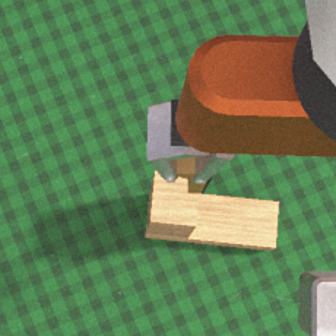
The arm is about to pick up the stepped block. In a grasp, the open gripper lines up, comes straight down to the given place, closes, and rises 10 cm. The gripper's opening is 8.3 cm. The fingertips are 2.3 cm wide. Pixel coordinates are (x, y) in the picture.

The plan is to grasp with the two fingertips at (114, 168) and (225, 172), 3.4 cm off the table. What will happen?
A finger catches its edge, and pushes it aside.
